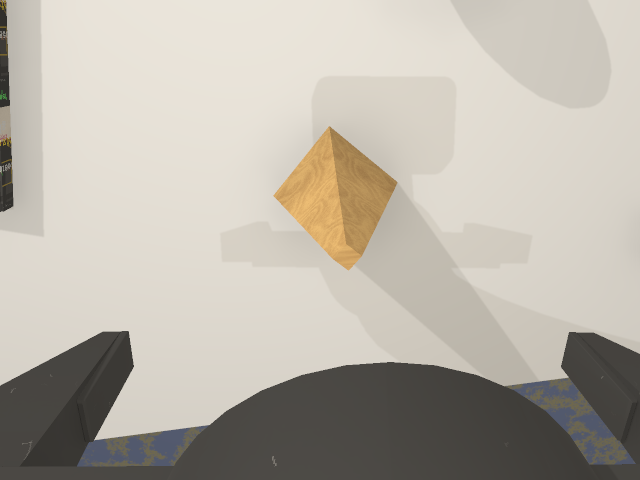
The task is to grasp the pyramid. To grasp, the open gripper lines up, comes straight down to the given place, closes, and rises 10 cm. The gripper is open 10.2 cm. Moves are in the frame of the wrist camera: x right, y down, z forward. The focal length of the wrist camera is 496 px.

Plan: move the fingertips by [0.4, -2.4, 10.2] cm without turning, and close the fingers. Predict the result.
It's held firmly, and lifts cleanly.

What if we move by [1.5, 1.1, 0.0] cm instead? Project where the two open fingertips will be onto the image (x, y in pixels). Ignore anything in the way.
[194, 395] and [625, 395]

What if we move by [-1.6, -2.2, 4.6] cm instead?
[135, 249] and [446, 251]

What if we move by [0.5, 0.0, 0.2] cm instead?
[156, 346] and [581, 347]

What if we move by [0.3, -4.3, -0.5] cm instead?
[138, 160] and [588, 165]
